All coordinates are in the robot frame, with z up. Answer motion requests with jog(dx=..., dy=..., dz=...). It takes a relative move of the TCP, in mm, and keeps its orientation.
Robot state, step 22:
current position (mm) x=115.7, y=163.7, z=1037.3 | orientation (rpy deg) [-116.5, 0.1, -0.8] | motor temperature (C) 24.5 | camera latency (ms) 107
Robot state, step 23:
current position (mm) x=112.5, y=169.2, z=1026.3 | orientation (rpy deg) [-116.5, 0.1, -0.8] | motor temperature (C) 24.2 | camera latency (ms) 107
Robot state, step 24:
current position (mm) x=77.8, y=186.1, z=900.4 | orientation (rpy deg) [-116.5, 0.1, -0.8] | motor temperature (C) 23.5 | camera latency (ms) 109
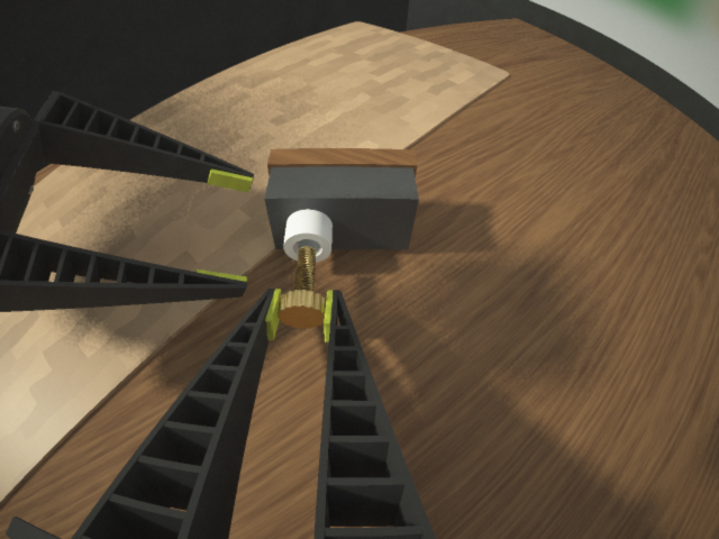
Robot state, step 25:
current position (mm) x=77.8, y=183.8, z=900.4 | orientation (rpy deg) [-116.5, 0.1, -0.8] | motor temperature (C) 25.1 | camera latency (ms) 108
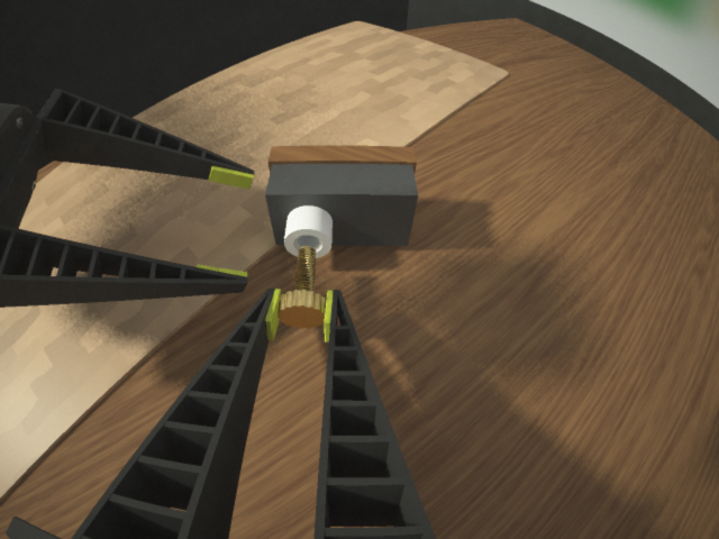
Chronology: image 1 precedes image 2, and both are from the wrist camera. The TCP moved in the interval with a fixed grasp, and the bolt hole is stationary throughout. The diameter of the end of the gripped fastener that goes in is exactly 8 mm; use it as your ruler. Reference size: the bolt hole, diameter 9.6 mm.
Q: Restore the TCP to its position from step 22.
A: jog(dx=37.9, dy=-20.1, dz=136.9)
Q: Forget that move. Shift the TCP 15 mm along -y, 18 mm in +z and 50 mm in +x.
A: jog(dx=50.0, dy=-15.0, dz=18.0)
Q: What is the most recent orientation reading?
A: [-116.5, 0.1, -0.8]
